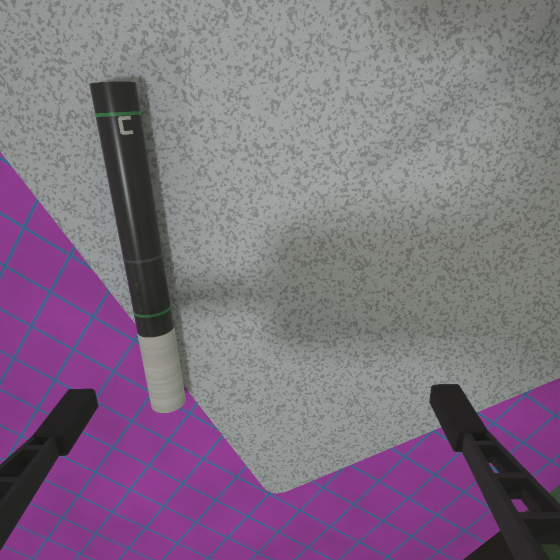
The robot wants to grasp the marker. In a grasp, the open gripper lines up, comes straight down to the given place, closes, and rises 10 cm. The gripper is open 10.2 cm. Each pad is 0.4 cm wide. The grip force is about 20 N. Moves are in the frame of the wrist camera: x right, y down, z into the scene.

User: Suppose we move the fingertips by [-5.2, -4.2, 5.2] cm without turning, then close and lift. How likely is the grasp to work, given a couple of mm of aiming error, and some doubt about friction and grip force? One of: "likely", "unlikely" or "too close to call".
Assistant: likely
